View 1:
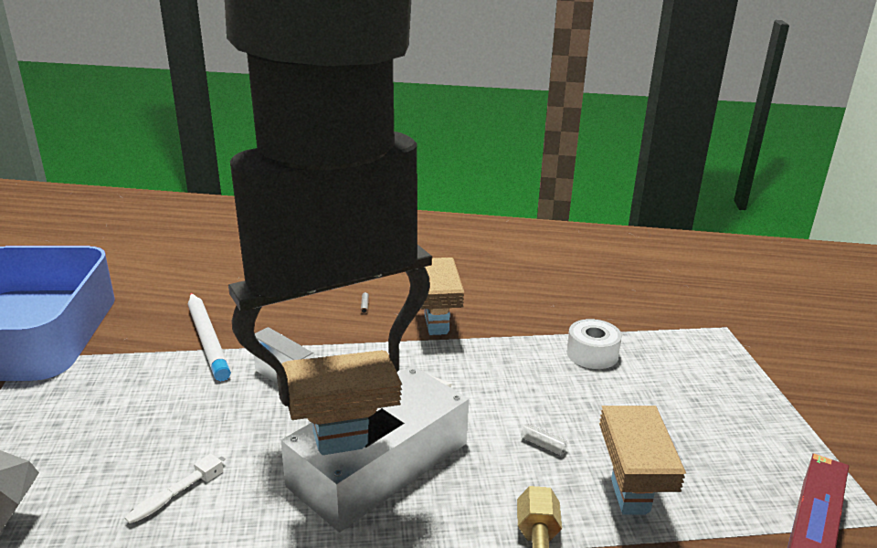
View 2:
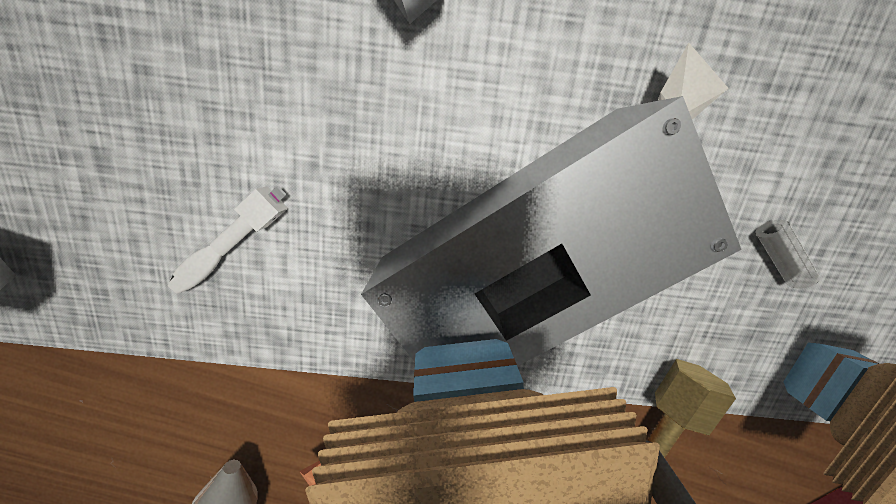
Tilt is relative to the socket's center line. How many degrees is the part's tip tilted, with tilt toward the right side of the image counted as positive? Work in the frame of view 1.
-3°
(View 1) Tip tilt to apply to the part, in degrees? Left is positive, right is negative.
-3°
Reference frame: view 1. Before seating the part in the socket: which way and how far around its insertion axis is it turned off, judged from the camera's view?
clockwise 27°
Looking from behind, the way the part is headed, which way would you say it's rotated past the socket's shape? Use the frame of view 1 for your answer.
Clockwise.
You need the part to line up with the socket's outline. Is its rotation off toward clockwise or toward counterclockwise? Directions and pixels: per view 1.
It's off toward clockwise.
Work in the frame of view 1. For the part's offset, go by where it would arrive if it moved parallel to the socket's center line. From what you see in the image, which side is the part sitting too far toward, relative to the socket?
The left
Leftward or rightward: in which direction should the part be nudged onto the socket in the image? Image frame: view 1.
Rightward
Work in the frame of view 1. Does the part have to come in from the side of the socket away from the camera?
No
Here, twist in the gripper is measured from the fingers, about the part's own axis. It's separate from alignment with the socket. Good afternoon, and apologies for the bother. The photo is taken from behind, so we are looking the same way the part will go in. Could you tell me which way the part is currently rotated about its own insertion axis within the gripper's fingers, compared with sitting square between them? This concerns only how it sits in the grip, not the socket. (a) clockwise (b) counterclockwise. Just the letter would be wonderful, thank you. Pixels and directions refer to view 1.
a
